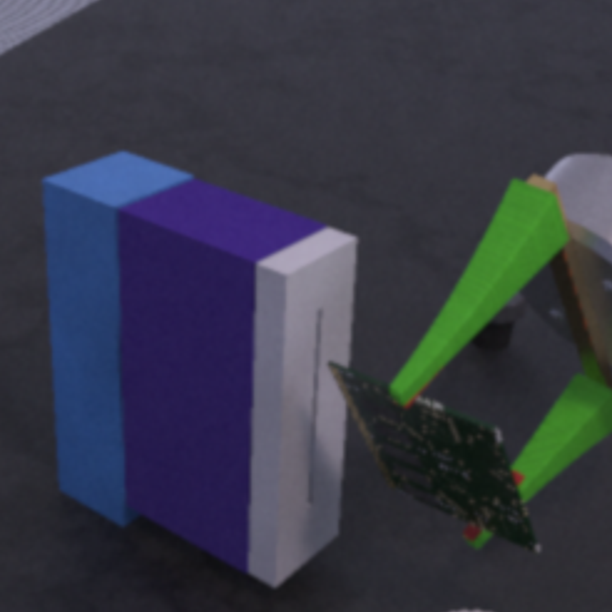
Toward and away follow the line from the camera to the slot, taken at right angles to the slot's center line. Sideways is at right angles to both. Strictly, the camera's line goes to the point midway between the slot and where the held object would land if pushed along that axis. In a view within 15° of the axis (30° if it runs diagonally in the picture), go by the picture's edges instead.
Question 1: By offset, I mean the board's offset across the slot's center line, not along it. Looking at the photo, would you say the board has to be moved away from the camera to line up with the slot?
No
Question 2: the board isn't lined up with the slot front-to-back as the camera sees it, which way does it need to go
forward, toward the camera
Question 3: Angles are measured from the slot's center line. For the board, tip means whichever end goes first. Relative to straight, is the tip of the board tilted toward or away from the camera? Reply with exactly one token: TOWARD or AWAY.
AWAY
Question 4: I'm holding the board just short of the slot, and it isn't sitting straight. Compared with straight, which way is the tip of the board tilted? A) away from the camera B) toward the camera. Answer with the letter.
A
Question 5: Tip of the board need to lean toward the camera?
Yes
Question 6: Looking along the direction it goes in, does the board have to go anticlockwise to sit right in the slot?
No
